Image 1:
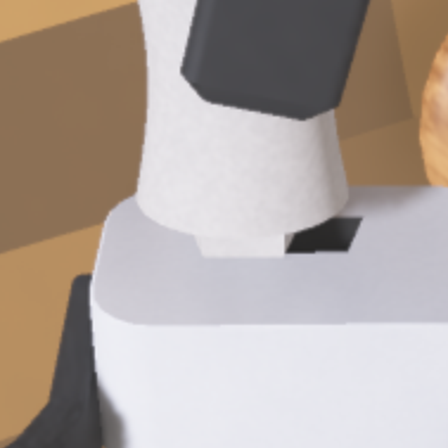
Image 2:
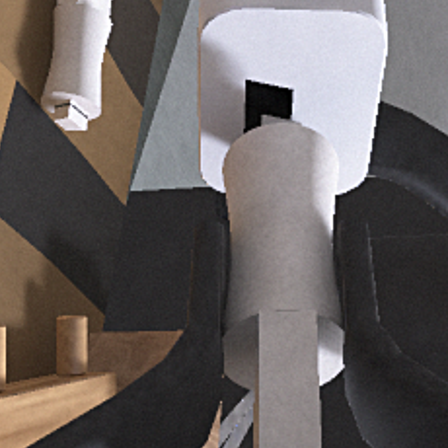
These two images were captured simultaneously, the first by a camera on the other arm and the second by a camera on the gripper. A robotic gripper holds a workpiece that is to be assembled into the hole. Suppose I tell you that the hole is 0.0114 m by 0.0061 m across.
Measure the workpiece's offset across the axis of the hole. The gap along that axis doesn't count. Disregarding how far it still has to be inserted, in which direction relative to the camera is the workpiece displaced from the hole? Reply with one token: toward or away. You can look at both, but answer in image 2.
away
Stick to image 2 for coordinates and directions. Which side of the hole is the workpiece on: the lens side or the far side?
the far side
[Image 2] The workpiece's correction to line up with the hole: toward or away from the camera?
Toward
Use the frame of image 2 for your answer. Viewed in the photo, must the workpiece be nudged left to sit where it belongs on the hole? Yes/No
Yes
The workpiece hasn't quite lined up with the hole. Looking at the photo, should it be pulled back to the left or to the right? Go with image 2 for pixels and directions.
It should be pulled back to the left.
